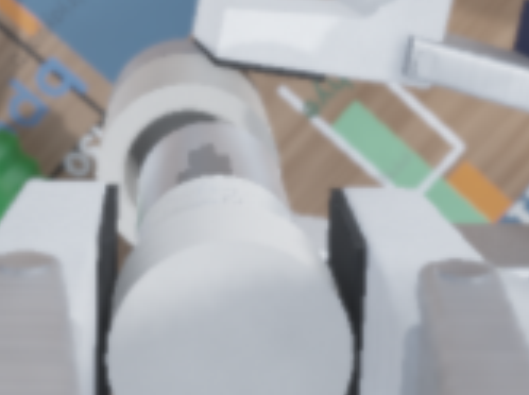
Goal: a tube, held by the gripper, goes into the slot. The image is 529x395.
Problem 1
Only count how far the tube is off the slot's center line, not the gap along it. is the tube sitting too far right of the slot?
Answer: yes
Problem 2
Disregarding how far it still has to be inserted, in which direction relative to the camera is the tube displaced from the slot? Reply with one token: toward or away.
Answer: toward
